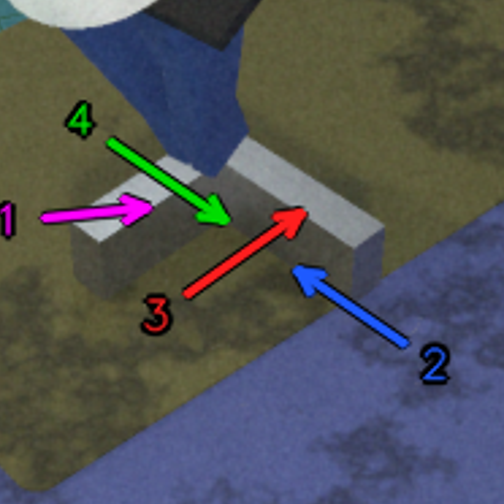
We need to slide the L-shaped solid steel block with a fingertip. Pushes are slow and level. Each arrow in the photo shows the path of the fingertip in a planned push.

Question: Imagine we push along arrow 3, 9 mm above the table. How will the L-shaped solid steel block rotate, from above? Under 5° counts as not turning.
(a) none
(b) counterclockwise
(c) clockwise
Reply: b
